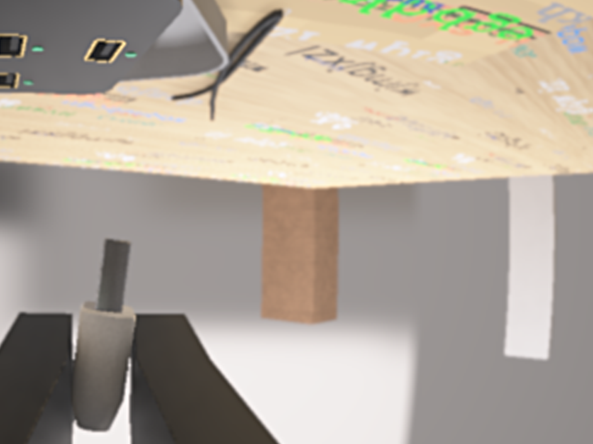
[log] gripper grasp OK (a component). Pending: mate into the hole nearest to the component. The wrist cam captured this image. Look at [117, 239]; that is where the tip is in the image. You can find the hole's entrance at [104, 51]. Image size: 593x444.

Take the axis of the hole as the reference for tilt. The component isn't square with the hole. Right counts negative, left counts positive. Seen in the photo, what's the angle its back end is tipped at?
7°
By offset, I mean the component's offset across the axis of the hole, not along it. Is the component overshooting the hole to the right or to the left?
right
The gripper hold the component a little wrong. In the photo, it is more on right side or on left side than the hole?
Right side
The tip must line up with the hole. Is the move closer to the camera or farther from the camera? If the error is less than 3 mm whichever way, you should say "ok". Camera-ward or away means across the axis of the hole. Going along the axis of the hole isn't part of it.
Farther
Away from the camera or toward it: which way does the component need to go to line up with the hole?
away
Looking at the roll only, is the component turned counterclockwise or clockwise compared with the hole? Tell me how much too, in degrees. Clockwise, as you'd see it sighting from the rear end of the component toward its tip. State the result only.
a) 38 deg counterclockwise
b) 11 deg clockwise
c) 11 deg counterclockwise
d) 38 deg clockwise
c
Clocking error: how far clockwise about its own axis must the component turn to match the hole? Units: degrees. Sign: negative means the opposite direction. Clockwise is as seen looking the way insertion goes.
11
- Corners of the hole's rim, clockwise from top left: [97, 40], [123, 42], [109, 61], [86, 59]
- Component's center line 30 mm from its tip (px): [95, 404]
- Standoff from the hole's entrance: 35.4 mm
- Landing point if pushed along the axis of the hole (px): [118, 44]
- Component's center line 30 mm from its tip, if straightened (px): [116, 405]
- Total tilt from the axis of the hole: 7 deg
